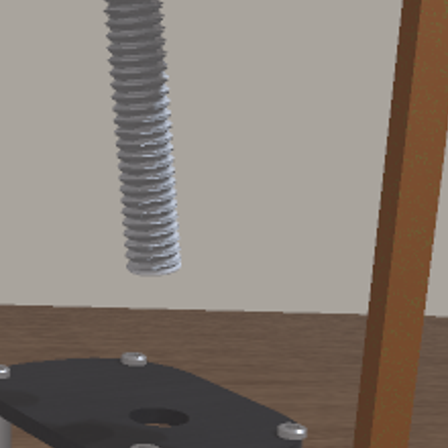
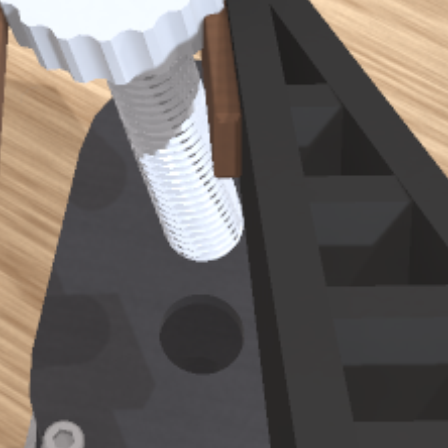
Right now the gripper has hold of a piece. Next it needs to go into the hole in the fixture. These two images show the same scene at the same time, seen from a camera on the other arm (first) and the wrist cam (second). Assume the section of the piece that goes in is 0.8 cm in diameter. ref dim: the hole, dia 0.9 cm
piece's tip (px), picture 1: [154, 268]
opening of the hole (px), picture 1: [159, 416]
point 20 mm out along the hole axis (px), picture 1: [167, 282]
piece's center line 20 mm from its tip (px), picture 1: [143, 125]
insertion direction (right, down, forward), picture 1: [-0.11, 0.94, 0.31]
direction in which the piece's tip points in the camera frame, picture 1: [0.00, 0.90, 0.44]
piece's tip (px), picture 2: [204, 226]
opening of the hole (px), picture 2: [201, 333]
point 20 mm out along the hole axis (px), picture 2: [207, 255]
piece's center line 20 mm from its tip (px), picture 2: [172, 132]
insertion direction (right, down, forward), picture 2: [0.03, 0.55, 0.84]
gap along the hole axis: 21.5 mm
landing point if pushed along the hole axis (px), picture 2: [198, 312]
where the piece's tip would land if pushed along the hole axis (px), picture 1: [146, 413]
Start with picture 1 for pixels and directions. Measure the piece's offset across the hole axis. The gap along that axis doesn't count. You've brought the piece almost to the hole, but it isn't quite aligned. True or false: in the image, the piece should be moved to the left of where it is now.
False
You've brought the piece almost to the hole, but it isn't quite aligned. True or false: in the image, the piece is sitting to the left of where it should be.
True
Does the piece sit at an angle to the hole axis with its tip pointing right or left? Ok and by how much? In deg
7.4 degrees right
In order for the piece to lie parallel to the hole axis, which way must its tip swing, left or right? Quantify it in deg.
7.4 degrees left
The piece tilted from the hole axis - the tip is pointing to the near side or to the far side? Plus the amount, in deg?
7.1 degrees to the far side
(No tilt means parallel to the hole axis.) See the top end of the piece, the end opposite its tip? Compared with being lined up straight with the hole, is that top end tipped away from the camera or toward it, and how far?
Toward the camera, 7.1 degrees.
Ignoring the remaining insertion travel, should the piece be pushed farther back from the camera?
No.
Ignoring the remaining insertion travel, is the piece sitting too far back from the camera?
Yes.
